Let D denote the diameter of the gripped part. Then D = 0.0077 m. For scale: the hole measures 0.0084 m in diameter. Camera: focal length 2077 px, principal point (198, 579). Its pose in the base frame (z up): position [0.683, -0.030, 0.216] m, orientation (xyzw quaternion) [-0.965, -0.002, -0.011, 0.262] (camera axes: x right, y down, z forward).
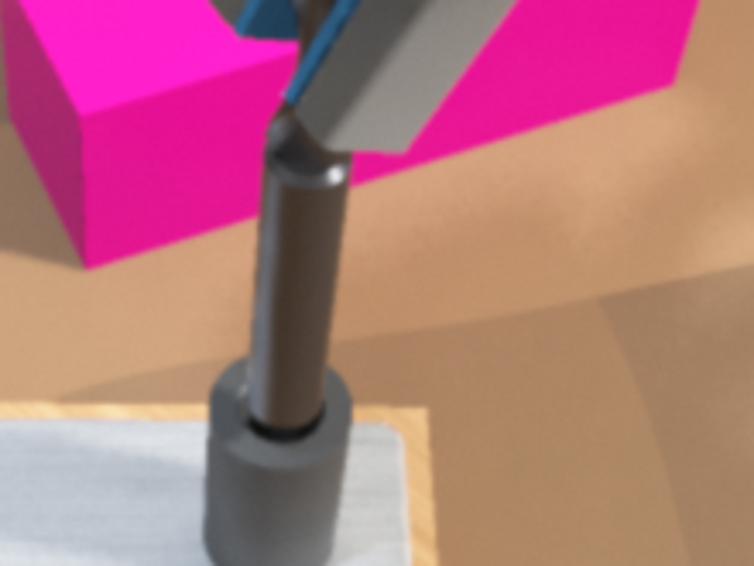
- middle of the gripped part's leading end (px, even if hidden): (283, 400)
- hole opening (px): (280, 407)
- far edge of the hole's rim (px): (284, 374)
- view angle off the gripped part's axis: 36°
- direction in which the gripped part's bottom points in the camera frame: [-0.02, 0.51, 0.86]
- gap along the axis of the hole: 5 mm
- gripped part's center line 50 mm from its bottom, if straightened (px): (319, 31)
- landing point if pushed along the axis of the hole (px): (281, 430)
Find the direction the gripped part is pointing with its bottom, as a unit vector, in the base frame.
[0.00, 0.00, -1.00]
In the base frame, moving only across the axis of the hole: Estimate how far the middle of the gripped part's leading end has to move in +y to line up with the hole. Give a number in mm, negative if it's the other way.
3
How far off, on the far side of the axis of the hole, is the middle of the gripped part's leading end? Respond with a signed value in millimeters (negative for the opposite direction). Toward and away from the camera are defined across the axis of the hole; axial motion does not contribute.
-3
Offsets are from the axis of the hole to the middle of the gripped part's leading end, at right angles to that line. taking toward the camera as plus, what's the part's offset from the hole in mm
+3 mm
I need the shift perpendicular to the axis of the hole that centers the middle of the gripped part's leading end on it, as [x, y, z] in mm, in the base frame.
[0.0, 2.8, 0.0]
